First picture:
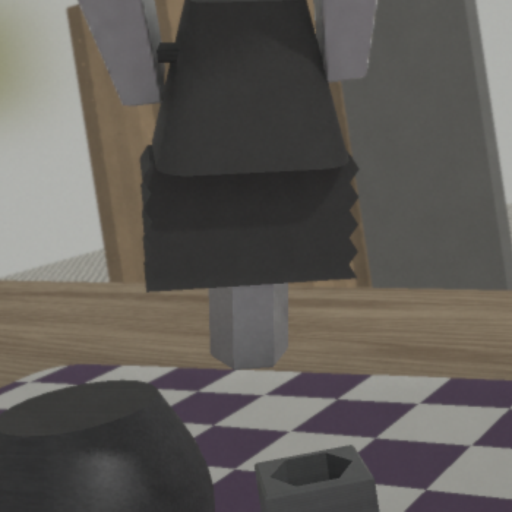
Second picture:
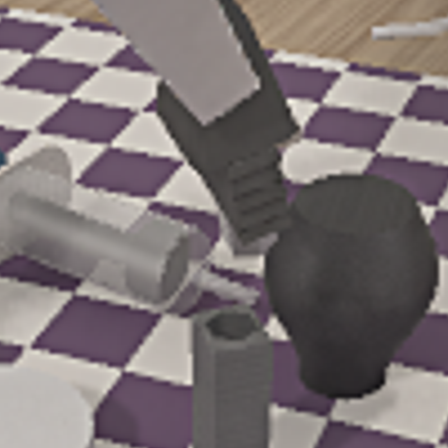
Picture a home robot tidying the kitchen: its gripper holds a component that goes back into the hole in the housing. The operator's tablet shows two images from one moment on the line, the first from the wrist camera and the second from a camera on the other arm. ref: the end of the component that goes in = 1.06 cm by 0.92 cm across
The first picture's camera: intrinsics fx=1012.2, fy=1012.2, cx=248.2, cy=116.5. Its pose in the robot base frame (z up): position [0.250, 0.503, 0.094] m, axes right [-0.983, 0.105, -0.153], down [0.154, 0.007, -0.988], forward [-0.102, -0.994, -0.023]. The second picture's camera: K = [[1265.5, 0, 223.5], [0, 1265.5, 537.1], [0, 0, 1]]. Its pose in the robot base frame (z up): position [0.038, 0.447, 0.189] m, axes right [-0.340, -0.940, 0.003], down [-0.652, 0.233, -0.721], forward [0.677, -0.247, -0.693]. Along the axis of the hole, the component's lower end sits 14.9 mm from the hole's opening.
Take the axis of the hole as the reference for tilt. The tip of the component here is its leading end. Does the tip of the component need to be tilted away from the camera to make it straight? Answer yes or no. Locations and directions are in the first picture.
no
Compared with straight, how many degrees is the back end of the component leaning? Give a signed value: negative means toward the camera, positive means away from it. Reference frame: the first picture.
-13°
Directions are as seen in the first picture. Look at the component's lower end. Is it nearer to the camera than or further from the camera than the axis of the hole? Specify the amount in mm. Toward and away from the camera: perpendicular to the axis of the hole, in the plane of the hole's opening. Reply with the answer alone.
further, 5.3 mm
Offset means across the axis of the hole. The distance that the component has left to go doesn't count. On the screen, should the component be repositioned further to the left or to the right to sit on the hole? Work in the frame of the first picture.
It should be repositioned further to the right.
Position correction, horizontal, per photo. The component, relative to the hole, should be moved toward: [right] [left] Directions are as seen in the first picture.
Right
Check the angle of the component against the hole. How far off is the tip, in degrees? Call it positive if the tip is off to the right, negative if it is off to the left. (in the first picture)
-8°
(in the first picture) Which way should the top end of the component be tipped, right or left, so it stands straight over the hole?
It should be tipped left.
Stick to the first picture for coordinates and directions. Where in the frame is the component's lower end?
(249, 353)
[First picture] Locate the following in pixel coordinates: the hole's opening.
(311, 468)
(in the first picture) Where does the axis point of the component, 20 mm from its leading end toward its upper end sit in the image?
(247, 213)
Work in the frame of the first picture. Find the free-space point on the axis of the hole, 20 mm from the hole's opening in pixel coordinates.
(288, 317)
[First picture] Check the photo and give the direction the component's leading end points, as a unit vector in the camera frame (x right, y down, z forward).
[0.01, 0.97, 0.24]
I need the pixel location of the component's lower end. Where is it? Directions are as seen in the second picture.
(250, 241)
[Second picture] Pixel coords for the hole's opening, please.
(231, 325)
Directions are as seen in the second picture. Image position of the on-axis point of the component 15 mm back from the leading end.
(238, 180)
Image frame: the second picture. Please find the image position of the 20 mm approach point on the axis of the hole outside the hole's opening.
(232, 236)
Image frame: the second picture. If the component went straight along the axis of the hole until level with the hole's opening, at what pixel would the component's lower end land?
(249, 306)
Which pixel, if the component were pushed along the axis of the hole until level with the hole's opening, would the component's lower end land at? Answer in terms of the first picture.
(266, 461)
